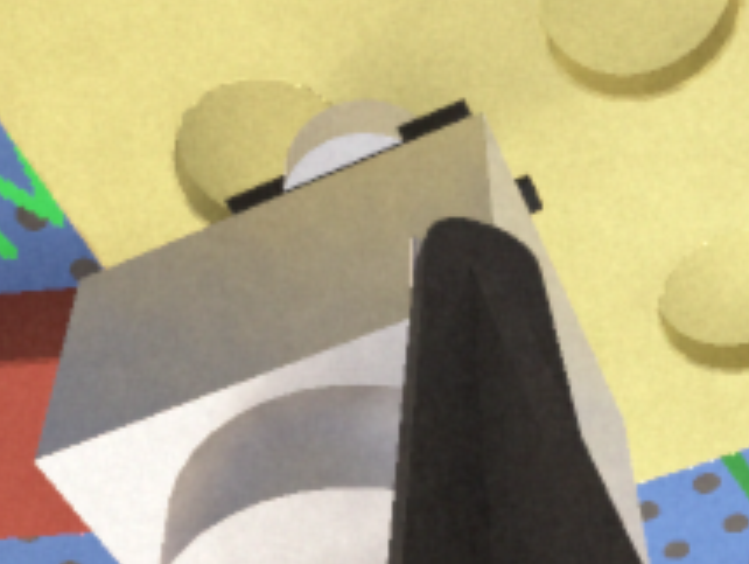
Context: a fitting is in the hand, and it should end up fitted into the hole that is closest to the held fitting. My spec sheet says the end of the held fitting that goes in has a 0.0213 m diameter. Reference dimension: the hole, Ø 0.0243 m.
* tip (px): x=366, y=170
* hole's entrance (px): x=265, y=166
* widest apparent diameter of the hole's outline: 185 px
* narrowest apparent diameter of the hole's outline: 162 px
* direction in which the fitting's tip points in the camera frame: [0.00, -0.71, 0.71]
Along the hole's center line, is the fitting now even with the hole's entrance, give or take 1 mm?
yes
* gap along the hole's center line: 0.7 mm
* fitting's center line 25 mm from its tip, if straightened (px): x=364, y=280
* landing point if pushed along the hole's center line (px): x=366, y=167
